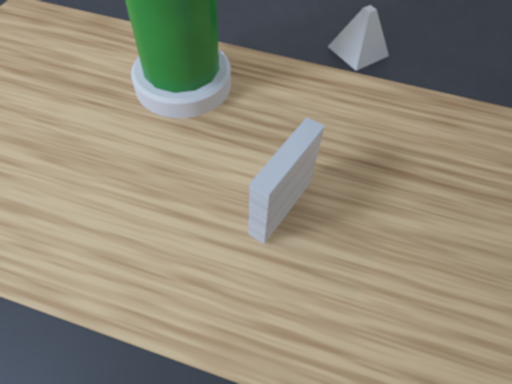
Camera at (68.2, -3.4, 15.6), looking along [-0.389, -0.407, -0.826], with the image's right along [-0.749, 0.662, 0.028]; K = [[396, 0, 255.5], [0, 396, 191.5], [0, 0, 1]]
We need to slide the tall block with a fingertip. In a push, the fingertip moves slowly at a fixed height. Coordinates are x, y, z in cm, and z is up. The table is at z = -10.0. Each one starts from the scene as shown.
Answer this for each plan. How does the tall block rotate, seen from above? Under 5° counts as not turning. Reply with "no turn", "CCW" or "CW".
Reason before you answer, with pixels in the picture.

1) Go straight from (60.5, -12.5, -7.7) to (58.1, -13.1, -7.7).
Center of mass: (284, 182)
Path: (242, 241) to (263, 215)
The line of the push goes through the center of mass.
That leaves almost no lever to turn it.
Answer: no turn

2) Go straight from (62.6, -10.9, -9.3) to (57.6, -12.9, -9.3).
Center of mass: (284, 182)
Path: (234, 288) to (269, 223)
The line of the push goes through the center of mass.
That leaves almost no lever to turn it.
Answer: no turn
